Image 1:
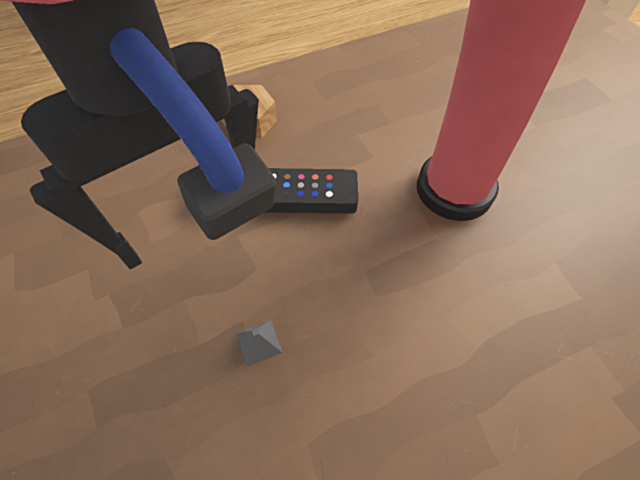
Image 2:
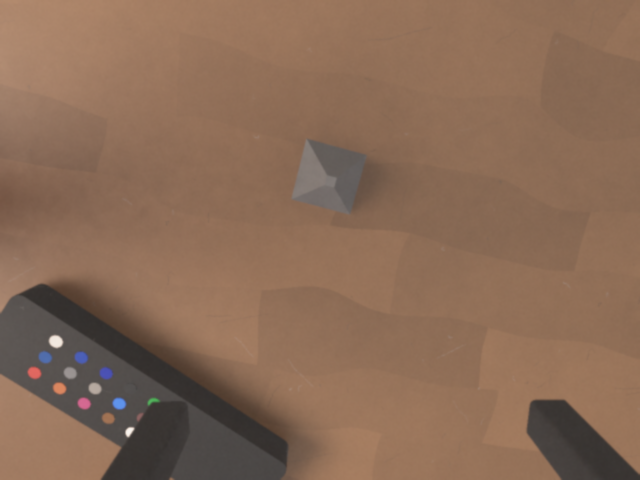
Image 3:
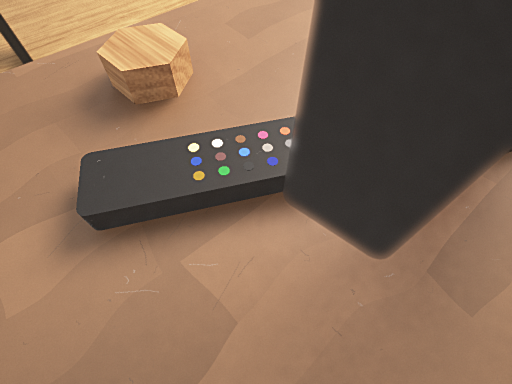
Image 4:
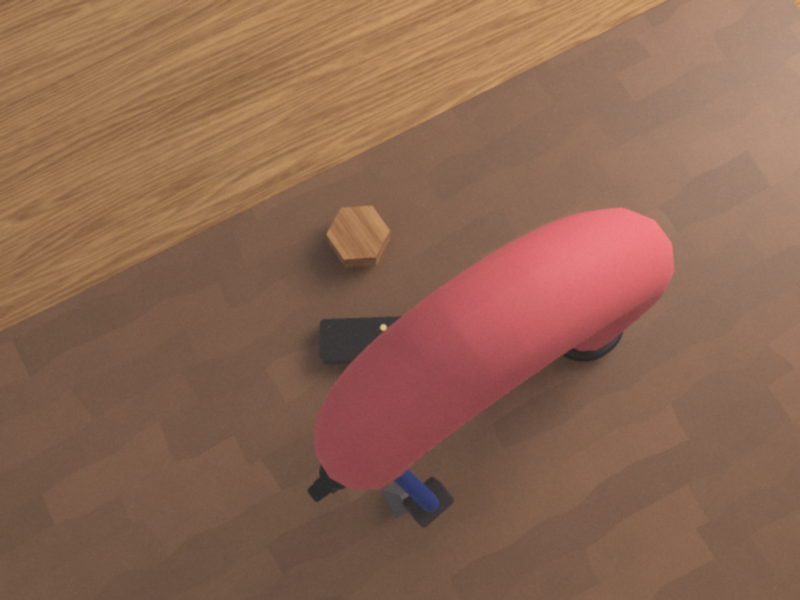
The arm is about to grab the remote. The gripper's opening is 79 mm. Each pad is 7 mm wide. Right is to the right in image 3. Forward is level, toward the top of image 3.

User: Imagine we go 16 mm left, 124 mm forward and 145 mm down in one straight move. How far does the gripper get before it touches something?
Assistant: About 166 mm
